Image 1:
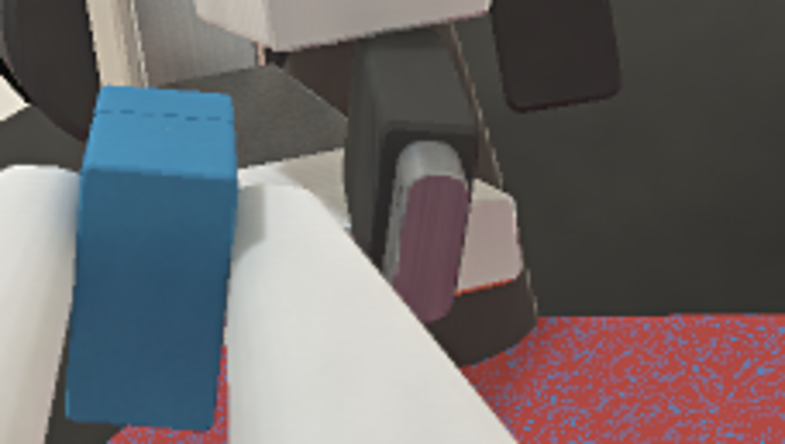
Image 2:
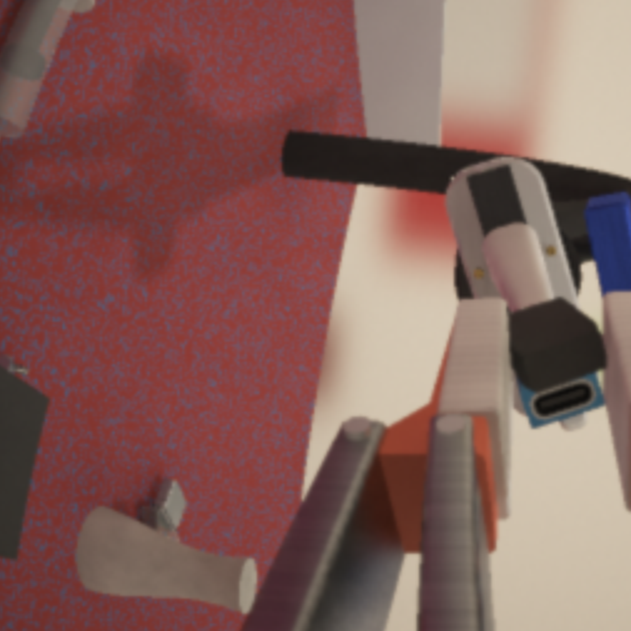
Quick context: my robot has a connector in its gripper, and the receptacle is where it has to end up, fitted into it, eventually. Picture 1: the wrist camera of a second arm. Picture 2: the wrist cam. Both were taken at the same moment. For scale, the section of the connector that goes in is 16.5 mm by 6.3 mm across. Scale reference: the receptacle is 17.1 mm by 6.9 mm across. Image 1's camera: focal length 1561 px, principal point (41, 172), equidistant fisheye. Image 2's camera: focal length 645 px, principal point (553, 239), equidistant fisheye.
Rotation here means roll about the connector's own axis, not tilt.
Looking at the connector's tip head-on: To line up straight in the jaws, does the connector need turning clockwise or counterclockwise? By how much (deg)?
Counterclockwise, 13°
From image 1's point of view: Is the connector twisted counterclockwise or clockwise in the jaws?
Clockwise
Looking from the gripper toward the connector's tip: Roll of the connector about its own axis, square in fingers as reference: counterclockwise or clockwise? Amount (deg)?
Counterclockwise, 13°
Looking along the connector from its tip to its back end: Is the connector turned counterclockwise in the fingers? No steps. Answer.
No
